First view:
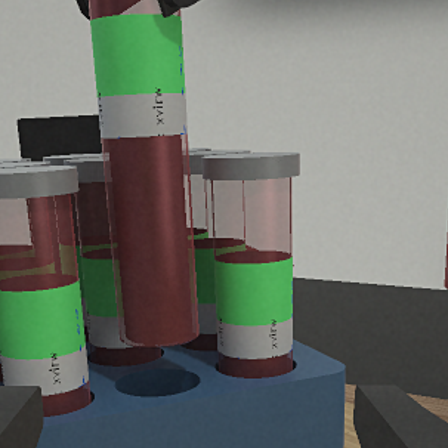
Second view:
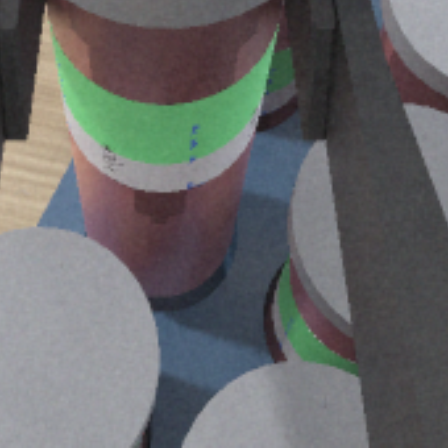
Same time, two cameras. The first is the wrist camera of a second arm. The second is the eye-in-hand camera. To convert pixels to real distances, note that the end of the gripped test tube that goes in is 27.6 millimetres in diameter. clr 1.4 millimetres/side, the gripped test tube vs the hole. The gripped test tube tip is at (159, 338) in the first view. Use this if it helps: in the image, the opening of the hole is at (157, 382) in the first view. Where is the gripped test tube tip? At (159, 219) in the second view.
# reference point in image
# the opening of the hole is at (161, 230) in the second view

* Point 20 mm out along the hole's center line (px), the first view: (153, 327)
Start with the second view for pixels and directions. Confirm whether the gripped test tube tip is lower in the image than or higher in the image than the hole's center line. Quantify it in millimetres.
Lower, 2.0 mm
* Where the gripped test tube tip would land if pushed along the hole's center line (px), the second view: (159, 240)
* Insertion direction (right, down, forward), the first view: [0.04, 0.94, 0.34]
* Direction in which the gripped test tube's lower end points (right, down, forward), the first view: [0.05, 0.94, 0.34]
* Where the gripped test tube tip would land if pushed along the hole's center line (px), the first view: (162, 380)
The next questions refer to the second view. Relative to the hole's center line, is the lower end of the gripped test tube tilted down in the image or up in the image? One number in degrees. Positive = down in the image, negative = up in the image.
0
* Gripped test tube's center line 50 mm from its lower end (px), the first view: (148, 190)
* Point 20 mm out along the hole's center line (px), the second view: (162, 202)
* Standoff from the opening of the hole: 15.7 mm
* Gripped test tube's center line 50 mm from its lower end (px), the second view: (161, 132)
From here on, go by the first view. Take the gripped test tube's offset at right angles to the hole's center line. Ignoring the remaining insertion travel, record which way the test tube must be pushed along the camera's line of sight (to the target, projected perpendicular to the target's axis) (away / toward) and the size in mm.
Toward, 1.1 mm
